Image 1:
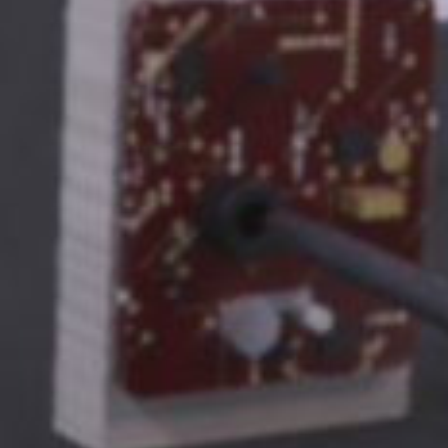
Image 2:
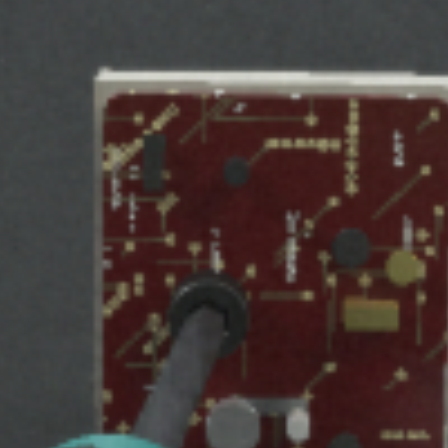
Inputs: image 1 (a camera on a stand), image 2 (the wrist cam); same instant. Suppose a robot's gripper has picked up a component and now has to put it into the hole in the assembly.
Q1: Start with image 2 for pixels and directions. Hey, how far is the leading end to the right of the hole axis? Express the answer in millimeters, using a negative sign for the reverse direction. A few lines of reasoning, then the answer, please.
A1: Leading end at [206, 326], hole at [208, 321]
Gap along the axis ≈ 6.4 mm
Pushed straight in, it lands at [207, 315]
Its miss has a component of 0.8 px to the left
Scale that way ≈ 7.19 px/mm
Offset = 0.8 / 7.19 = 0.1 mm
Answer: -0.1
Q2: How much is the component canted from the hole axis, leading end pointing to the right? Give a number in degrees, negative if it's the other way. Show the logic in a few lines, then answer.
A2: Leading end at [206, 326]
50 mm back along its center line: [159, 431]
If it were straight, that would be at [198, 430]
The difference has a component of 38.8 px to the left
At about 8.99 px/mm, that's 38.8 / 8.99 = 4.3 mm
Its rear end leans asin(4.3 / 50) = 5° that way, so its leading end points to the right
Answer: 5
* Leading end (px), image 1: [279, 225]
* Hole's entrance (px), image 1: [255, 221]
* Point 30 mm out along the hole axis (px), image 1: [374, 269]
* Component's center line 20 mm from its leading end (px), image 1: [347, 258]
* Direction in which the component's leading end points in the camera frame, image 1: [-0.44, -0.23, 0.87]
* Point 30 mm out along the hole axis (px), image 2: [204, 376]
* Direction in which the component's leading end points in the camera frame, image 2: [-0.05, -0.30, 0.95]
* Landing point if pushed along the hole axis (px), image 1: [254, 216]
